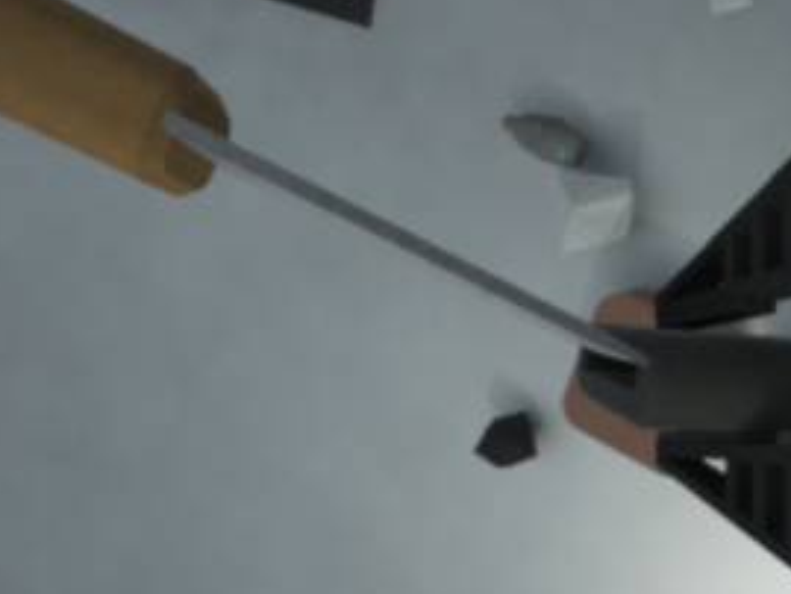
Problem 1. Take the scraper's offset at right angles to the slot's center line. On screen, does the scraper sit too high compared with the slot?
Yes

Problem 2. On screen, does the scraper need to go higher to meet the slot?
No

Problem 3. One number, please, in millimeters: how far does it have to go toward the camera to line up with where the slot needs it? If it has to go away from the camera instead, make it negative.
-9 mm

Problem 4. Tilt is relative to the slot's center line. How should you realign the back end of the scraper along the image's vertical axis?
Tilt it down

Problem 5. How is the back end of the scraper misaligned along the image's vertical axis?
Tilted up
